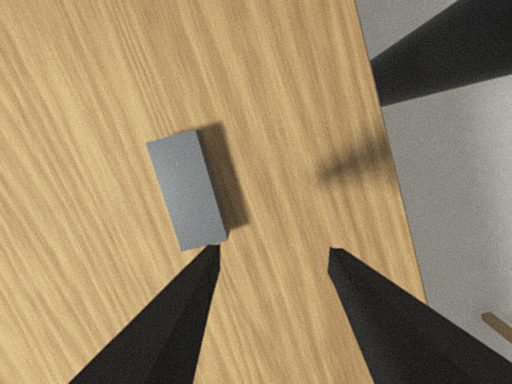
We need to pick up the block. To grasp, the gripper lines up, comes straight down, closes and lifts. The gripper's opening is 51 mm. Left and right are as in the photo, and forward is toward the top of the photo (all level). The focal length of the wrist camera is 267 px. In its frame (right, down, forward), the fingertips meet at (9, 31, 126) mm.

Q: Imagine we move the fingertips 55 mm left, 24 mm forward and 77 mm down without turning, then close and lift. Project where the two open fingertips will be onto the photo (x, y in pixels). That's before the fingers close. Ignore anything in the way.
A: (158, 181) and (227, 183)

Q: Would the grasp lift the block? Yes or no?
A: Yes
